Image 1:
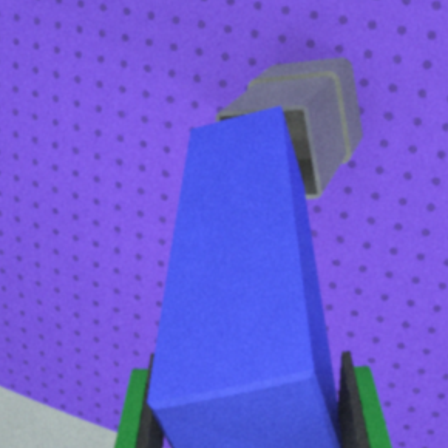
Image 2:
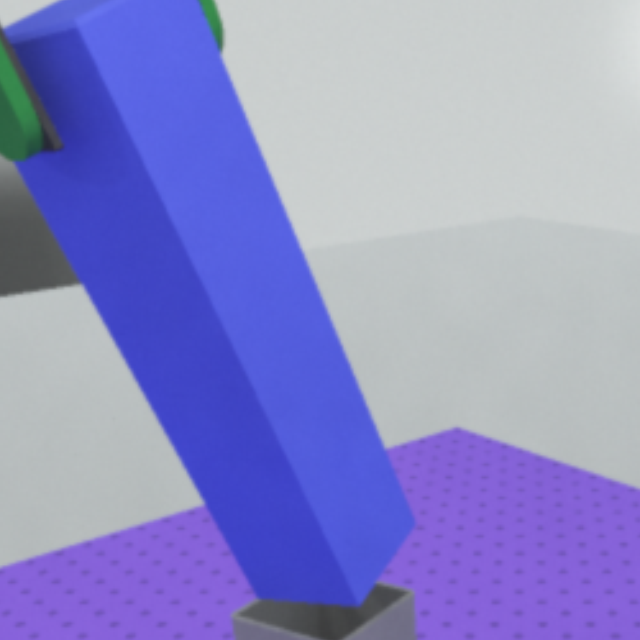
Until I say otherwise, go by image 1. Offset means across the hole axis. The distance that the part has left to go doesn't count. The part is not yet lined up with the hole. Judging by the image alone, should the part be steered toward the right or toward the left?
Toward the right
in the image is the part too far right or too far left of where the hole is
too far left
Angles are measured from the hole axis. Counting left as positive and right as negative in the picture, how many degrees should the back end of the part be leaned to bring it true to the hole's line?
19°
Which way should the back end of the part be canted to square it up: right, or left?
It should be canted left.
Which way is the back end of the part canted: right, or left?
It's canted right.
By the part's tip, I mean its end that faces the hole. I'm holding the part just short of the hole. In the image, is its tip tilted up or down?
Up
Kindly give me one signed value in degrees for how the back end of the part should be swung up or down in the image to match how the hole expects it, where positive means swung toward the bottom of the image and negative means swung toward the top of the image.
-5°
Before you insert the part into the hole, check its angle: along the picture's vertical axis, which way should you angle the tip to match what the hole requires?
Down
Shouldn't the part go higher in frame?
No
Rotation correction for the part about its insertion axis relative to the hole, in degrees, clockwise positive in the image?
+4
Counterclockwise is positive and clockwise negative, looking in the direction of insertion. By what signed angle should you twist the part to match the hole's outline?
-4°
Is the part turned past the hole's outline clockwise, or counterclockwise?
counterclockwise
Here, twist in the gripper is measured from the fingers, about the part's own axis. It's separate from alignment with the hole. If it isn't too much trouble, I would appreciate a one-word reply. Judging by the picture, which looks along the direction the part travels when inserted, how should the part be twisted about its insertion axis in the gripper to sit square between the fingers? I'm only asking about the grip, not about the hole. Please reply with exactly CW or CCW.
CW
